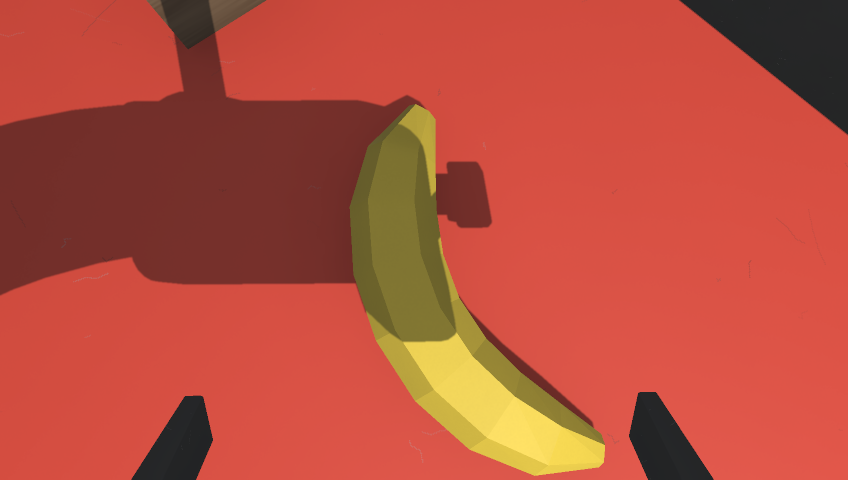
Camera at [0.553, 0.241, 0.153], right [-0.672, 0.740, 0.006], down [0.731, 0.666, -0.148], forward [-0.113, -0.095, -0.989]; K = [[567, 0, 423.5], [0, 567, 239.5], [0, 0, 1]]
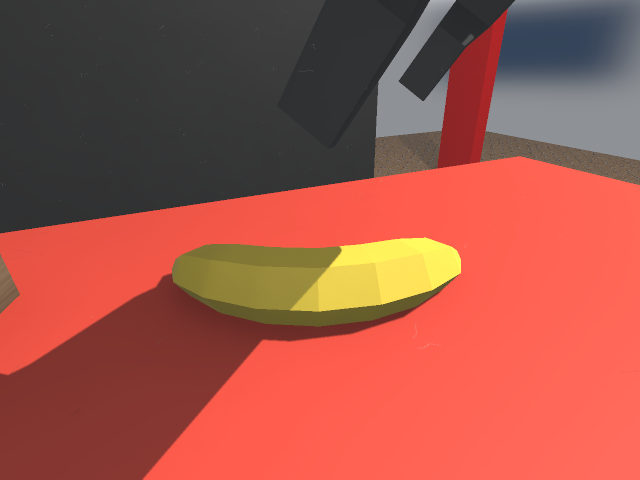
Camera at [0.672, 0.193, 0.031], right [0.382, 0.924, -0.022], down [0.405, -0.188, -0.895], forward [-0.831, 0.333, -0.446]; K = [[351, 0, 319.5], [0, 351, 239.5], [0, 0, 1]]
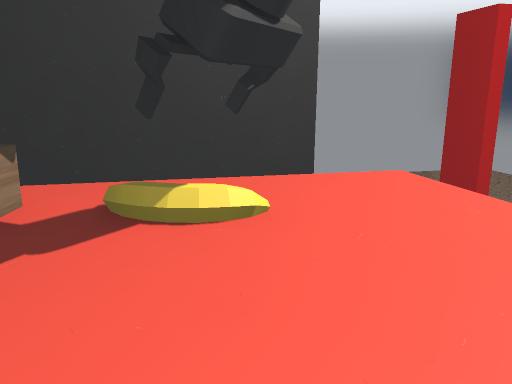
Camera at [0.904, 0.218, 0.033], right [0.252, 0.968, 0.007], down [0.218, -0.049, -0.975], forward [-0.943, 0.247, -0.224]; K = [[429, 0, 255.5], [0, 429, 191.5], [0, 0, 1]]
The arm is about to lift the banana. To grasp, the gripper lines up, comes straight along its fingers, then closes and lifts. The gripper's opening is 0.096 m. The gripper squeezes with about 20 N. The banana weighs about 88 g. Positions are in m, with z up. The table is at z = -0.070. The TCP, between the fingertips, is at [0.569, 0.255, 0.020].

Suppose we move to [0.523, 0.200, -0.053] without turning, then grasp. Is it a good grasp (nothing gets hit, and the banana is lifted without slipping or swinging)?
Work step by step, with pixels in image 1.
Open fingertips: [263, 189] and [521, 188]
Their height above the table: 0.017 m
Way in: clear.
The fingers overlap it by 0.020 m from their tips.
Width at the pads: 0.032 m
Once gripped, the pads press on it about 10° from head-on.
Weight: about 88 g
Center of mass: [440, 308]
The pads can hold that.
Answer: Yes.

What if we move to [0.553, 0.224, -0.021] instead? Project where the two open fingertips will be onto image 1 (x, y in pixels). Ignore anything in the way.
[224, 286] and [537, 284]

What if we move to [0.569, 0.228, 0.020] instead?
[123, 334] and [539, 331]
